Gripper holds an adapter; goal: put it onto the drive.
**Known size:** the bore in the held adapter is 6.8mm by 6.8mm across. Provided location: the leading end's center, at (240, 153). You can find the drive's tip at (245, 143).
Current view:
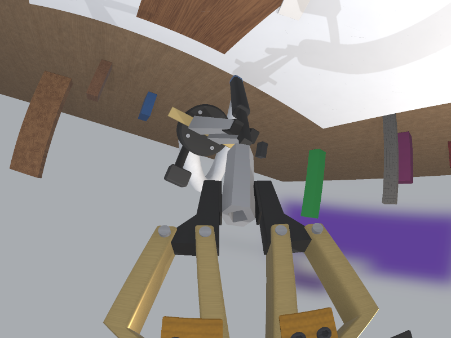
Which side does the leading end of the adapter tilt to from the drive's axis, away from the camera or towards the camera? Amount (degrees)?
away, 1.1 deg
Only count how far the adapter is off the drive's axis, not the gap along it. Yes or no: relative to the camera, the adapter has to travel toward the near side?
No
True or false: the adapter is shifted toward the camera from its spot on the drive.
True
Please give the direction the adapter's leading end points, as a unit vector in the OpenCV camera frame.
[0.08, -0.62, 0.78]
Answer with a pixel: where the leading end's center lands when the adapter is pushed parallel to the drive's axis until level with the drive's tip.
(239, 143)
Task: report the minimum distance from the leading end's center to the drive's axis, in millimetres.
4.0 mm
